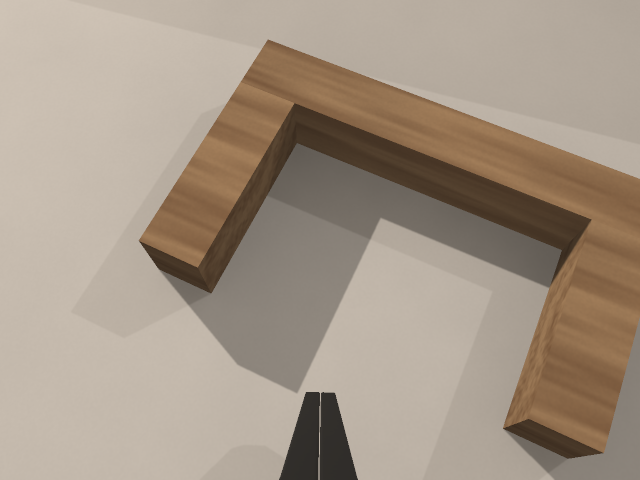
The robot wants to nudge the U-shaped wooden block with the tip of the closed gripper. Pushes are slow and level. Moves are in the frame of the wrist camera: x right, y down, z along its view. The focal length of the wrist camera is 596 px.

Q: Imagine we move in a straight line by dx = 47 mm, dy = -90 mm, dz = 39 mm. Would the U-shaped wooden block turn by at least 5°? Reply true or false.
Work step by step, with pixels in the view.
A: The push goes from (320, 412) to (483, 59).
In the view, it goes mostly up.
The center of mass is at (419, 201). Projected to the push's height, it's at (420, 197).
The push's line passes through the center of mass.
Pushing up, through the center of mass, slides it with almost no turn.
Answer: false

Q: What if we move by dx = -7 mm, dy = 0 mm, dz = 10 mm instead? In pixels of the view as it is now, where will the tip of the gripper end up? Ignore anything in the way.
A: (290, 400)

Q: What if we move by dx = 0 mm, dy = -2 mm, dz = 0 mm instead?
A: (320, 404)

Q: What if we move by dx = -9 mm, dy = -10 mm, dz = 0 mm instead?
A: (279, 367)
